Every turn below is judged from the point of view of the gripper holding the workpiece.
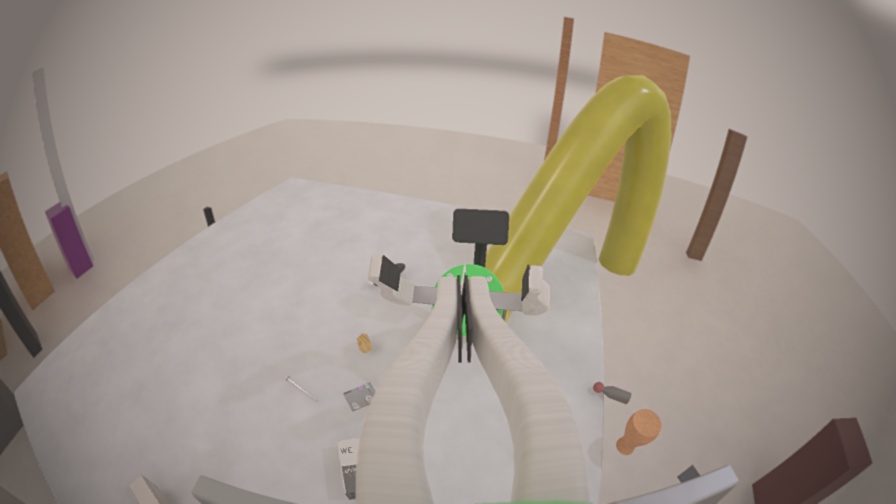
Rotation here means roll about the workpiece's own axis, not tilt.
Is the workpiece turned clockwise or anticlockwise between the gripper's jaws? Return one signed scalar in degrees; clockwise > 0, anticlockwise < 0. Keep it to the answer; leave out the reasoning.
+7
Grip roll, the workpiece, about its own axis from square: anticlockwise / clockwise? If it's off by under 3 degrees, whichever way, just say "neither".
Clockwise
